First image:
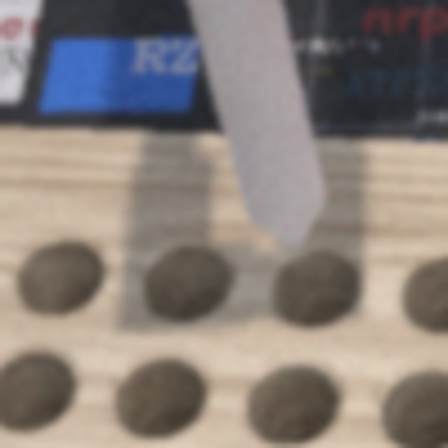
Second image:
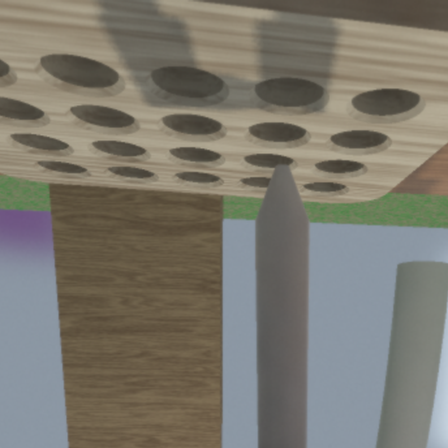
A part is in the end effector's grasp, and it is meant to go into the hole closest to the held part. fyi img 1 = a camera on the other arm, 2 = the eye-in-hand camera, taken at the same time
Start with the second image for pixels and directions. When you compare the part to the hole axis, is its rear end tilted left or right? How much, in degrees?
right, 2°
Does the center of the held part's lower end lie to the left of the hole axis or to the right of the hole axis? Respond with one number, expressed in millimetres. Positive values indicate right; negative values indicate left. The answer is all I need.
-0.8
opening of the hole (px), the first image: (314,284)
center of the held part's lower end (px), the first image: (294,239)
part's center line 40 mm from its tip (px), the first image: (243,32)
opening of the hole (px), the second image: (289,98)
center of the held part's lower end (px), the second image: (282,166)
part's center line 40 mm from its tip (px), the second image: (282,404)
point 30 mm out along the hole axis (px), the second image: (282,292)
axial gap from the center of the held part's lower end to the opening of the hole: 10.1 mm
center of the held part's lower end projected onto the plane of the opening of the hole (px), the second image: (284,97)
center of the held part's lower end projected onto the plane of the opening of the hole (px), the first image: (308,285)
